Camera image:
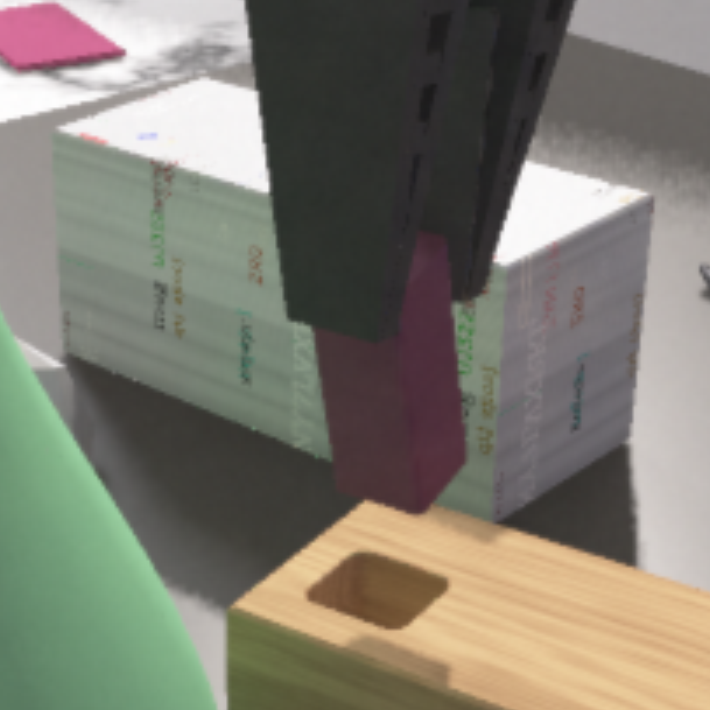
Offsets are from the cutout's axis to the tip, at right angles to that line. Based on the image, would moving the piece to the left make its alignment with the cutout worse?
No
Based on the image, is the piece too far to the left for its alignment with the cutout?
No
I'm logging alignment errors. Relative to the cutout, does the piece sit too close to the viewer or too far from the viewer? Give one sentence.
It sits too far from the viewer.
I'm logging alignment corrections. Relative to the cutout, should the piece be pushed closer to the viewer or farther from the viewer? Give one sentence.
It should be pushed closer to the viewer.
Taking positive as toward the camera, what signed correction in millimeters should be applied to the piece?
+2.8 mm
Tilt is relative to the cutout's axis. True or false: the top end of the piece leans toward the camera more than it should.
True
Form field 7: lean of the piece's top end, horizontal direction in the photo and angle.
Left, 7°
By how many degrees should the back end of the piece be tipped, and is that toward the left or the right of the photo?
7°, toward the right.
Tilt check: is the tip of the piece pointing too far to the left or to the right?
right
